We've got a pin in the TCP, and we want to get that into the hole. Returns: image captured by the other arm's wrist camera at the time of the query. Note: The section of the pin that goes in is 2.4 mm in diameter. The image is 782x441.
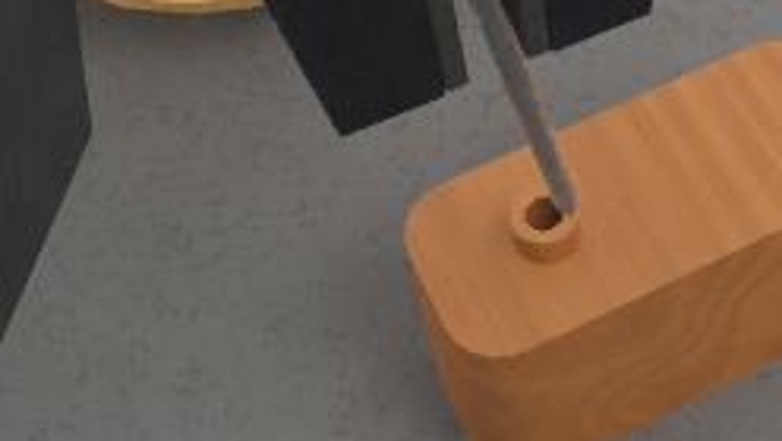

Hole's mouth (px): [543, 213]
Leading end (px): [572, 215]
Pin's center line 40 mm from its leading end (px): [489, 11]
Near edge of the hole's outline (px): [546, 229]
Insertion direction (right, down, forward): [0.06, 0.71, 0.70]
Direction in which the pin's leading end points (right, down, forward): [0.15, 0.58, 0.80]
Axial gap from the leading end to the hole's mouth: 14.5 mm
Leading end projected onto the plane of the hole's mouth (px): [582, 294]
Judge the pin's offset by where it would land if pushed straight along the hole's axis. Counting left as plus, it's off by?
-2.8 mm
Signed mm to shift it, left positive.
2.8 mm
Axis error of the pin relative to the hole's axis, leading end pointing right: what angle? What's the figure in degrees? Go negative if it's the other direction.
6.3
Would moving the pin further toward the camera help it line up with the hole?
No
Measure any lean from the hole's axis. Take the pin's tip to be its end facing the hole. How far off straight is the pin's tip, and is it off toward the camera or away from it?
8.6°, away from the camera
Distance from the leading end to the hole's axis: 10.6 mm
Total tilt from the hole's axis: 10.6°
